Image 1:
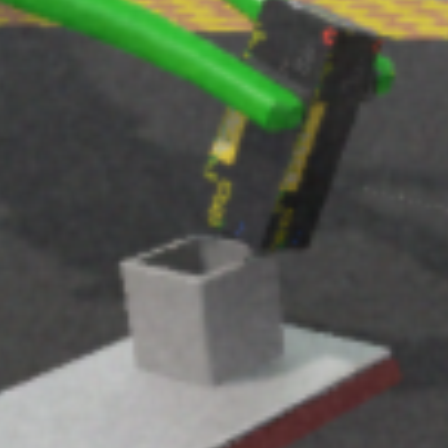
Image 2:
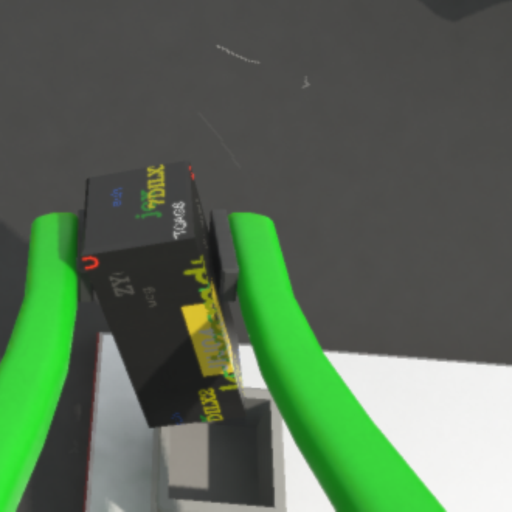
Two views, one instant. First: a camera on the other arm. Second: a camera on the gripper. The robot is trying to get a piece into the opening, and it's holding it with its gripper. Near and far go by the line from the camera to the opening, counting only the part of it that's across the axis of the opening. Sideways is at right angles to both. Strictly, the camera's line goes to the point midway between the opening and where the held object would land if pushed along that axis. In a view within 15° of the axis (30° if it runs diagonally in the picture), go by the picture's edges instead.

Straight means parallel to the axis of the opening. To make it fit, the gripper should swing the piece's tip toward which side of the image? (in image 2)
Left
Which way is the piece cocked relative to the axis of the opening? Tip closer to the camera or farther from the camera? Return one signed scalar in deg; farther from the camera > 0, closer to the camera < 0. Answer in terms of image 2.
-11
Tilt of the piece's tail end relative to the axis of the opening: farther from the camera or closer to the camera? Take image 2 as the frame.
farther
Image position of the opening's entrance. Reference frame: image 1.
[199, 255]
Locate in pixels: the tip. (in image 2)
[195, 382]
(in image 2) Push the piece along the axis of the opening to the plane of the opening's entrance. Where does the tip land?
[193, 390]
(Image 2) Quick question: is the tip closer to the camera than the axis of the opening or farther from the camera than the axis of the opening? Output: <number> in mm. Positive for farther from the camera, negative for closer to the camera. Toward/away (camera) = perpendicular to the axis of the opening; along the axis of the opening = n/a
6.9
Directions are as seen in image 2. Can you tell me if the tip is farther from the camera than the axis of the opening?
yes
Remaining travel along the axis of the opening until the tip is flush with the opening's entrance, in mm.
4.3 mm
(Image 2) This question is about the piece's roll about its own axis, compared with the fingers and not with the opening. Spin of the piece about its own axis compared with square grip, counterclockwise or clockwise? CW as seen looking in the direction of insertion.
clockwise
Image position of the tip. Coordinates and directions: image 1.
[250, 233]
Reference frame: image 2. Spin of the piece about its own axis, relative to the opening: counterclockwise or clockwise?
counterclockwise
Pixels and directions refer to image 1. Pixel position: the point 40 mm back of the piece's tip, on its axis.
[323, 23]
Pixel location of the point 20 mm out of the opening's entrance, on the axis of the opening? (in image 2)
[236, 409]
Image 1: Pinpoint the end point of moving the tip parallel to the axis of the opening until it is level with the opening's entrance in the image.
[252, 256]
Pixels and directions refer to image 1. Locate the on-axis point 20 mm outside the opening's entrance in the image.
[186, 148]
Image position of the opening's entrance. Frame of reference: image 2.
[221, 447]
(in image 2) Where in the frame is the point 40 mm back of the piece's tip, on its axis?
[138, 211]
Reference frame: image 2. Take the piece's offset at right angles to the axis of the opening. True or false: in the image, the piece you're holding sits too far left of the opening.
True
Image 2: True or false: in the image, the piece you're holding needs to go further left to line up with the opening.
False
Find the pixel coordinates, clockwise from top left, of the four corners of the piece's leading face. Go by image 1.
[195, 217], [243, 217], [303, 249], [257, 251]
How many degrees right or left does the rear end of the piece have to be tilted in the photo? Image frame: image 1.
24° left.
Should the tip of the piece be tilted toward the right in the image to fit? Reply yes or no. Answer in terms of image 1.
yes
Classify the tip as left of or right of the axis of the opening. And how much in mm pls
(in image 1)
right, 9.5 mm
